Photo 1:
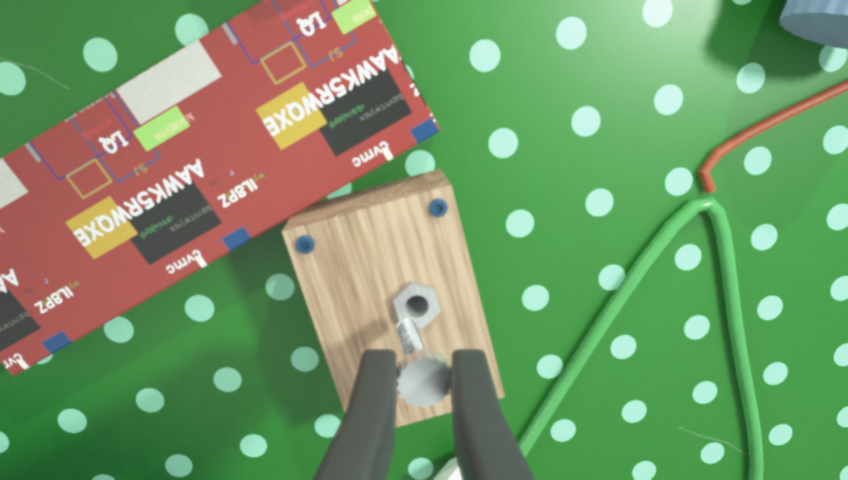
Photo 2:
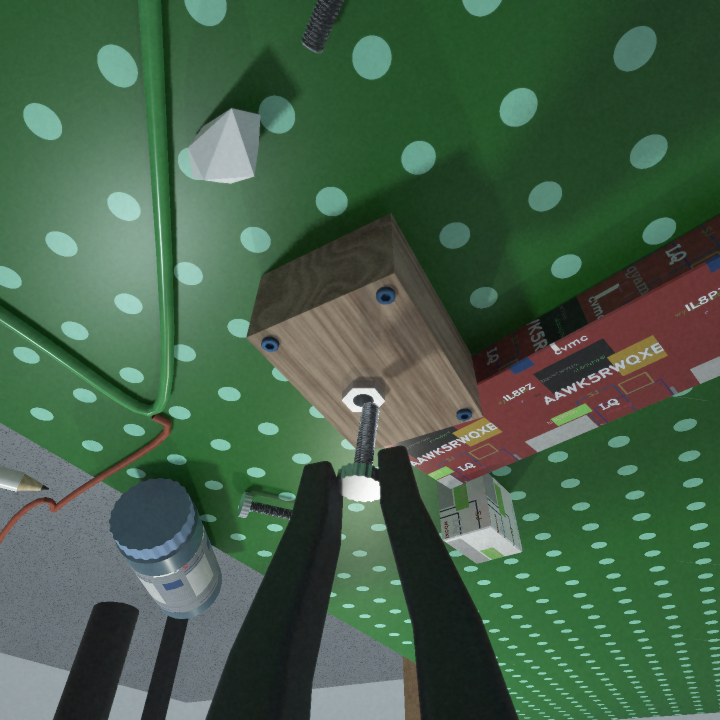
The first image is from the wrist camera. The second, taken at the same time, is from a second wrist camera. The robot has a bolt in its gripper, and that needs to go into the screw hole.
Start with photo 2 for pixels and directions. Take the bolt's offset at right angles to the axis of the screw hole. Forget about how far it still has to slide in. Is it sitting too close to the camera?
Yes
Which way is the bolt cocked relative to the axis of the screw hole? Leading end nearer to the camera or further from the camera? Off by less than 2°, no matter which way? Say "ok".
ok
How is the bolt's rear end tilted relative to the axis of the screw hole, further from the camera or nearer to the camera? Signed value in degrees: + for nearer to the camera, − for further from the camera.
1
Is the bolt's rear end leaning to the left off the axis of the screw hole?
yes
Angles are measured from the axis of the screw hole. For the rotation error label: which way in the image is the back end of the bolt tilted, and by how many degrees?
Left, 6°
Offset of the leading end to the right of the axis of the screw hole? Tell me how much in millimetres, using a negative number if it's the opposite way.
3
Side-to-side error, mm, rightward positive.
3 mm
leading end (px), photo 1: (406, 327)
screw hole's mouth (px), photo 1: (417, 306)
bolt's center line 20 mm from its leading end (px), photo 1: (418, 361)
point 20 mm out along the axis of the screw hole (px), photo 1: (422, 334)
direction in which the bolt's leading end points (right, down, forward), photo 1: [-0.18, -0.31, 0.93]
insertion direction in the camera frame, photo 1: [-0.08, -0.27, 0.96]
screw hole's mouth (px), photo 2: (363, 400)
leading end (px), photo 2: (370, 407)
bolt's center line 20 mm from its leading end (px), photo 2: (364, 457)
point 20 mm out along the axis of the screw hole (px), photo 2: (362, 449)
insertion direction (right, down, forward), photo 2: [0.01, -0.72, 0.69]
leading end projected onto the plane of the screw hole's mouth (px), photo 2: (370, 392)
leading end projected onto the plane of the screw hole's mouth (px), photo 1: (405, 318)
